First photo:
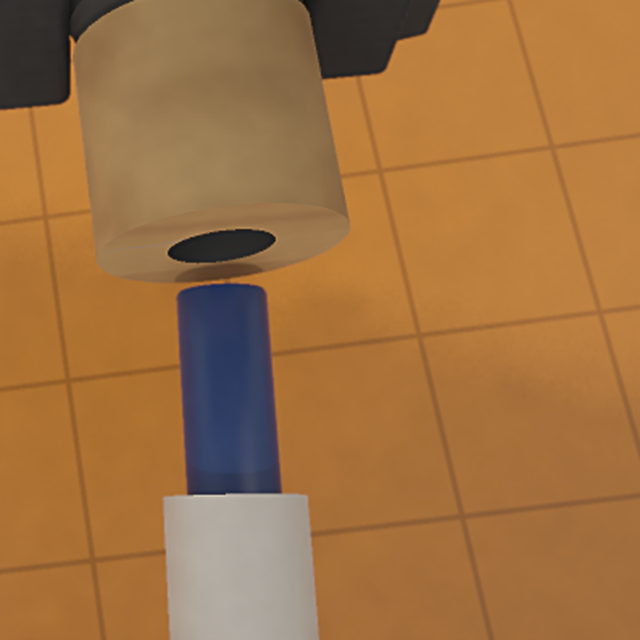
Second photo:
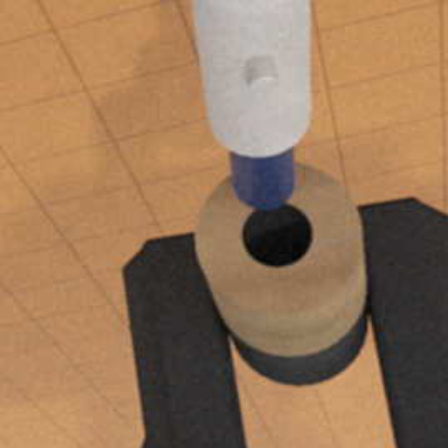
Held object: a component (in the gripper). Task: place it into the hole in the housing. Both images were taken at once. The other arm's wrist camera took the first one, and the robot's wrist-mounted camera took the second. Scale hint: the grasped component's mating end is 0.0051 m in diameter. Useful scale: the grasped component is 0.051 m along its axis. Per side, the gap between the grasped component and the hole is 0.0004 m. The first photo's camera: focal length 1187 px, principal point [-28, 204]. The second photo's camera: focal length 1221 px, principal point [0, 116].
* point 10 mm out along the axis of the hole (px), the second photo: [265, 186]
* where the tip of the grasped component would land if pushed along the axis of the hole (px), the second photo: [265, 191]
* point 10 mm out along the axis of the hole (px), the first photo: [250, 432]
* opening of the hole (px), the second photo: [277, 234]
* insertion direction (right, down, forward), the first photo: [-0.08, -0.94, 0.34]
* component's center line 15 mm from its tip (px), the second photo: [256, 86]
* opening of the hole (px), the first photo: [221, 246]
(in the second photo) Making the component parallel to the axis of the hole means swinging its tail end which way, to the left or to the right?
left
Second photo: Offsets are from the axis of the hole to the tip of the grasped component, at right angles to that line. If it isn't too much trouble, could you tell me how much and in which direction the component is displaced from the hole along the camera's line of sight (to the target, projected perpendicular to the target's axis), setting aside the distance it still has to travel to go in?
4.0 mm away from the camera
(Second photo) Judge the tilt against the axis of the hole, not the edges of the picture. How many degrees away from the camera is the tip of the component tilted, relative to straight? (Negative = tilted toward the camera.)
-4°
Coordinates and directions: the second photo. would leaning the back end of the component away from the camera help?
no
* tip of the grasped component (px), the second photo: [263, 184]
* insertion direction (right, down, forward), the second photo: [0.28, 0.45, 0.85]
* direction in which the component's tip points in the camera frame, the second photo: [0.21, 0.52, 0.82]
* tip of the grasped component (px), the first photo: [221, 291]
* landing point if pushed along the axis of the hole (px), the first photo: [217, 267]
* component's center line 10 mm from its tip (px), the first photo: [232, 472]
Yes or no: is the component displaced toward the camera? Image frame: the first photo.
No
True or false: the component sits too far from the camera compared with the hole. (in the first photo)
True
